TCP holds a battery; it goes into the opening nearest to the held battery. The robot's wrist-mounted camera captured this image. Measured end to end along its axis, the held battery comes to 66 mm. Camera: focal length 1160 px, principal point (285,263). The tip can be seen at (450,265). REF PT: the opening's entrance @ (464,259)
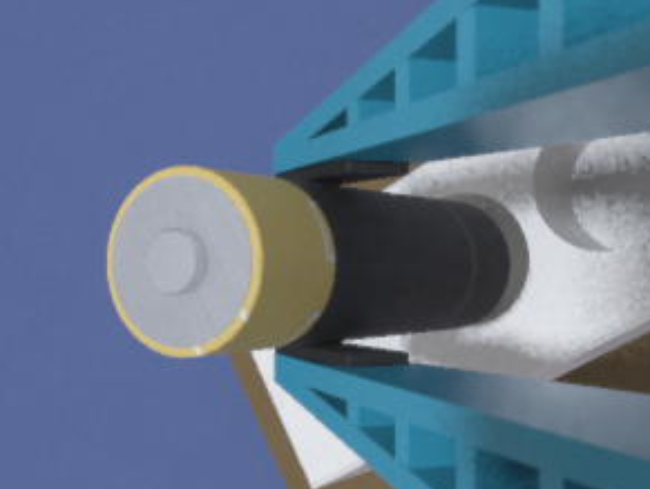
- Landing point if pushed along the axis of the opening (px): (481,264)
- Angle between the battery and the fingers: 53°
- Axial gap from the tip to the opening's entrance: 12.2 mm
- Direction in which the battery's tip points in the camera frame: [0.52, 0.01, 0.86]
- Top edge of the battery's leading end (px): (450,201)
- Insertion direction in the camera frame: [0.51, 0.00, 0.86]
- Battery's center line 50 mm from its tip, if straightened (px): (264,265)

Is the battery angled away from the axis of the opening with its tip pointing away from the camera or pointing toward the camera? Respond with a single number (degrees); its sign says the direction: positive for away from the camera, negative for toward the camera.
0

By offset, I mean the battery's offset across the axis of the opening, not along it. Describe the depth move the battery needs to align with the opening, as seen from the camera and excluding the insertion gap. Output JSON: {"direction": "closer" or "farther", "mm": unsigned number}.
{"direction": "farther", "mm": 2.7}
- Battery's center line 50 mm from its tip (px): (263,262)
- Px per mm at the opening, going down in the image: 6.5
